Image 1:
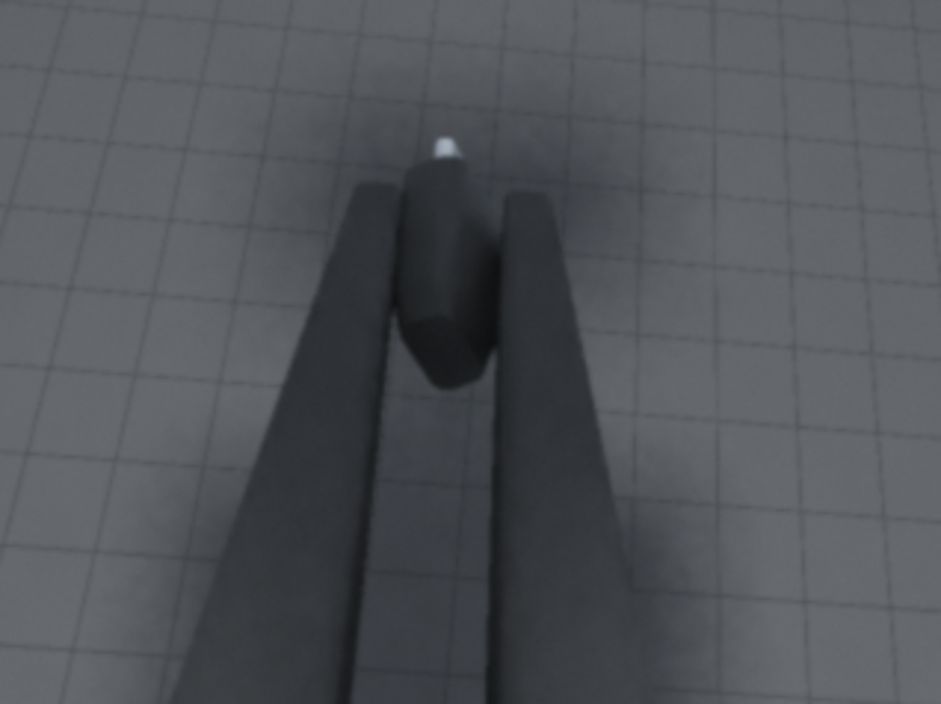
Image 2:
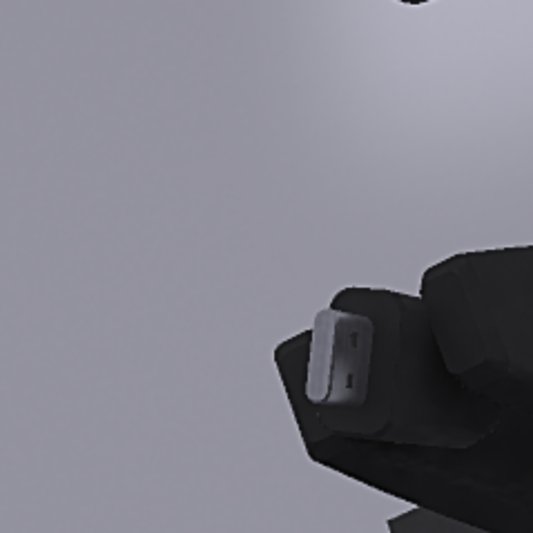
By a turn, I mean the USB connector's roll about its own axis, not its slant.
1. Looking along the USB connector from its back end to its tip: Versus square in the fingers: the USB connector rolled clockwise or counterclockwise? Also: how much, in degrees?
28.9° counterclockwise

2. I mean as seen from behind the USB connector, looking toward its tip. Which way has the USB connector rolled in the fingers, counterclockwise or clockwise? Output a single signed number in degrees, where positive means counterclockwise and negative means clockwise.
+28.9

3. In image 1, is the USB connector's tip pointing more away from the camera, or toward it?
Away

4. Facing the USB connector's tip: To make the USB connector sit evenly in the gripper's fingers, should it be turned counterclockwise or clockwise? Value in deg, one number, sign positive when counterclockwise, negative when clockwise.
+28.9
